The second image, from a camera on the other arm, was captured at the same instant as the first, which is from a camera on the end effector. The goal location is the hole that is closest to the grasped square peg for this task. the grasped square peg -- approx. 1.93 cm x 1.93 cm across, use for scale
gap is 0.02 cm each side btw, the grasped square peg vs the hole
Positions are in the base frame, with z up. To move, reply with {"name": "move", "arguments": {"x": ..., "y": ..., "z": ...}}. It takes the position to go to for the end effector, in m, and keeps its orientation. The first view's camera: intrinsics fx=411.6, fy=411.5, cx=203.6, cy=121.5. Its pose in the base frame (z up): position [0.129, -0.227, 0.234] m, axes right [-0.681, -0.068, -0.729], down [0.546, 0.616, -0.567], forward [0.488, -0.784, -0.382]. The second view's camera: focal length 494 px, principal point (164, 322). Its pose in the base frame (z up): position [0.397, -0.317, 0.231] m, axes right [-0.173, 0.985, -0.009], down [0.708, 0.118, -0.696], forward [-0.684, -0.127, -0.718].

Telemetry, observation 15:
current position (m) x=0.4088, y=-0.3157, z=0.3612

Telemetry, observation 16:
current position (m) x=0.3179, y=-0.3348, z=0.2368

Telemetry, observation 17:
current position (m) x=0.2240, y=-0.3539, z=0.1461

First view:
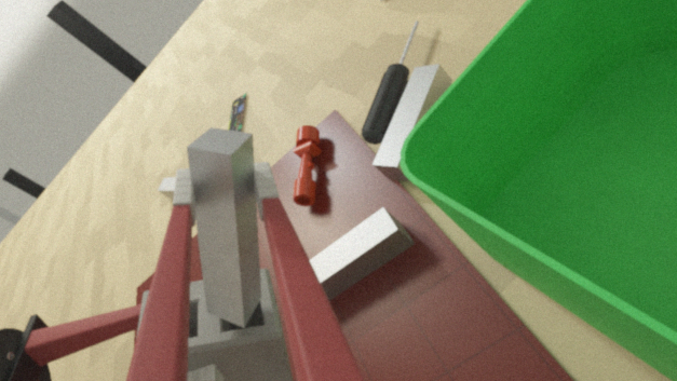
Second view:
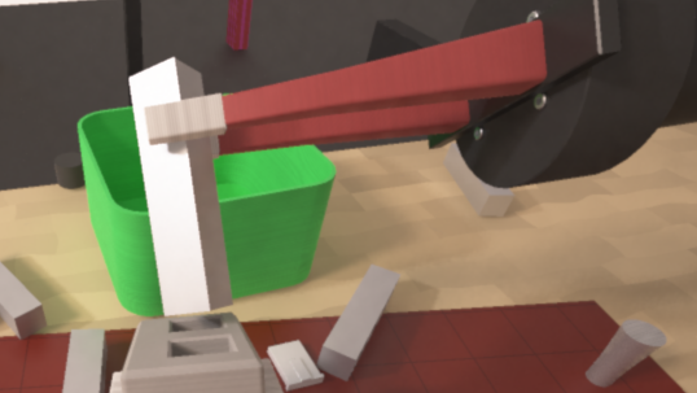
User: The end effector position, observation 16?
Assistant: x=0.3179, y=-0.3348, z=0.2368
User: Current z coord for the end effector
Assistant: 0.1461 m
